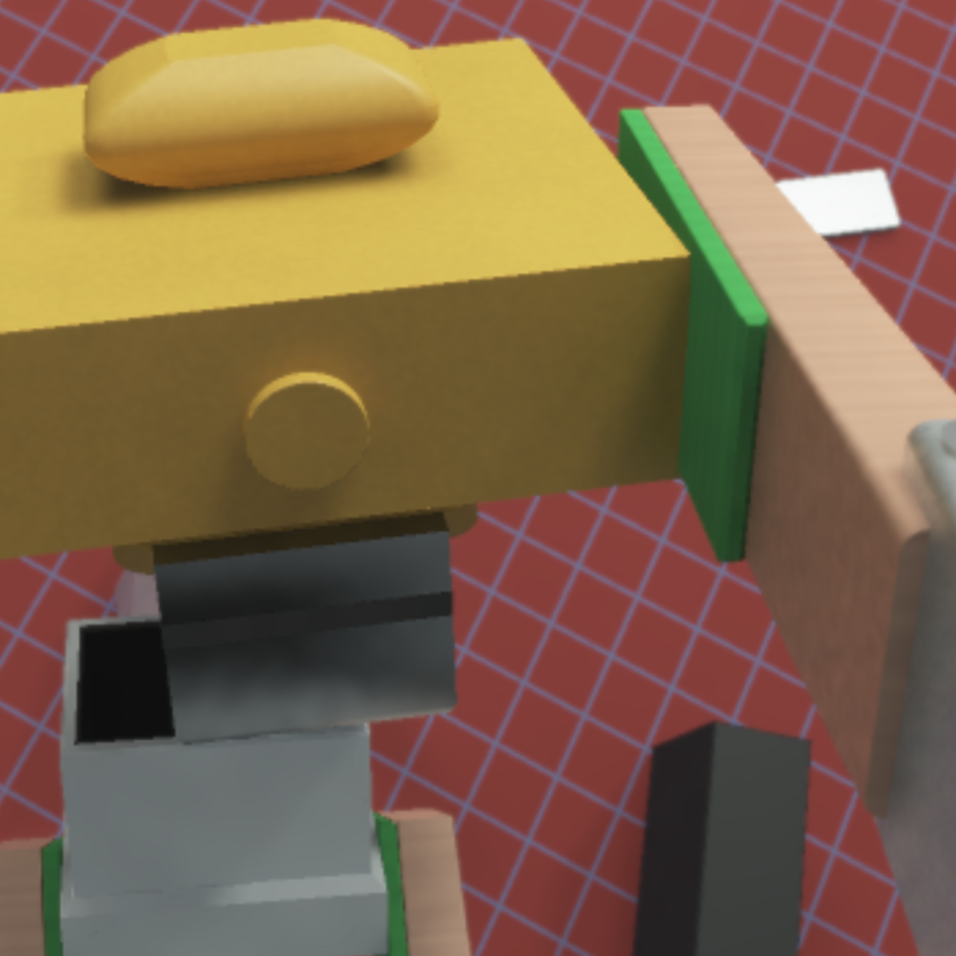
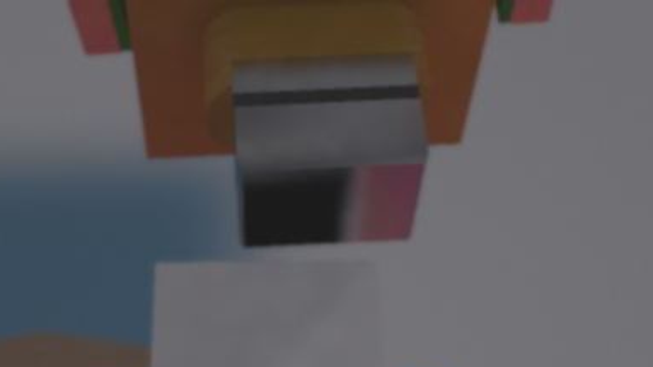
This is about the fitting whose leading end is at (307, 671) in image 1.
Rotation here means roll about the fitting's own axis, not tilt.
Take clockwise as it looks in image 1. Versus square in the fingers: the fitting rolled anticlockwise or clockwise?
anticlockwise
